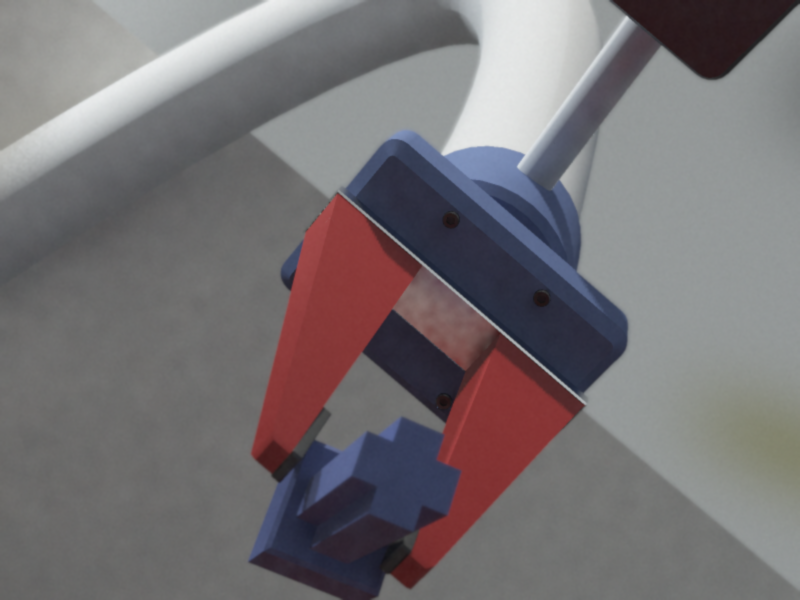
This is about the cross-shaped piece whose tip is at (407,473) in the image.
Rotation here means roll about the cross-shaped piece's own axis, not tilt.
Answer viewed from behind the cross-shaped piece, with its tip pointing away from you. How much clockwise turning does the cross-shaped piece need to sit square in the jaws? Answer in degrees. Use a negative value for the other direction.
-17.8
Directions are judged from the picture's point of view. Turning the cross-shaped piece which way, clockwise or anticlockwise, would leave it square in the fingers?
Clockwise
